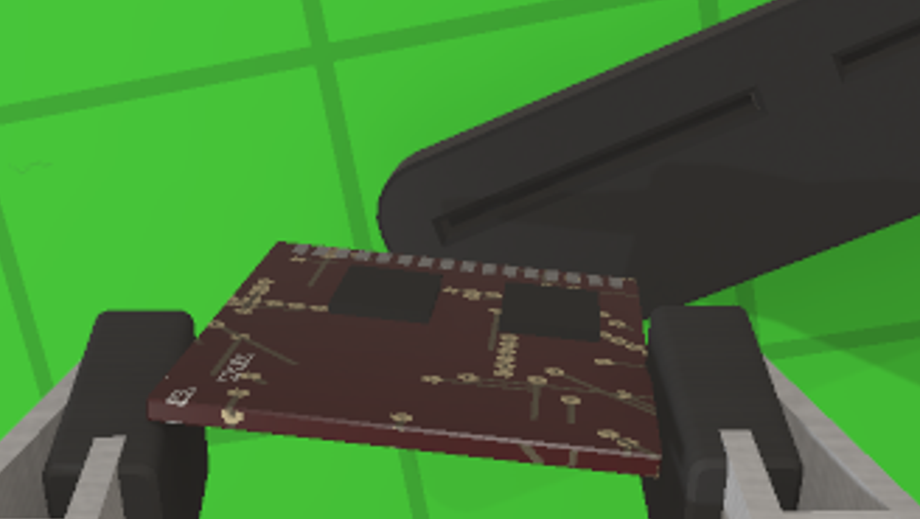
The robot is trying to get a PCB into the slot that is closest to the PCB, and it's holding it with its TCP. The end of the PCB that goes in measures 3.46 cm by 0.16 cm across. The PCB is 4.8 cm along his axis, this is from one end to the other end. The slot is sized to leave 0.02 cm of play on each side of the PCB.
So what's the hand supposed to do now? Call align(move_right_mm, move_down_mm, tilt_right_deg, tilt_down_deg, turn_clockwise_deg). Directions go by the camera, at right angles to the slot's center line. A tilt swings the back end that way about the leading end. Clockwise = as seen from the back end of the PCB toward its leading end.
align(13.3, -6.6, 0, 1, -29)
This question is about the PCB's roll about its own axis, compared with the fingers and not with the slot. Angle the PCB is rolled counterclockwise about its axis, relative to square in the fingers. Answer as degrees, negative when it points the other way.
-5
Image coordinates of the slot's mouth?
(595, 168)
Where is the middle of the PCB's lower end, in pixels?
(455, 267)
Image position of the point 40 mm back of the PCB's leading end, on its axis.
(412, 401)
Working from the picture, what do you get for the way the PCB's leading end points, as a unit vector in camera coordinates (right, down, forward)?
[0.09, -0.35, 0.93]
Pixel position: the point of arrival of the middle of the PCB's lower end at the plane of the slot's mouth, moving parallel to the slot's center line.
(468, 228)
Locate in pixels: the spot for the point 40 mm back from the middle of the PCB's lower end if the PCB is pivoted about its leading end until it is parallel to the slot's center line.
(409, 407)
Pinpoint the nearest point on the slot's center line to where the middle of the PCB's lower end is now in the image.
(596, 202)
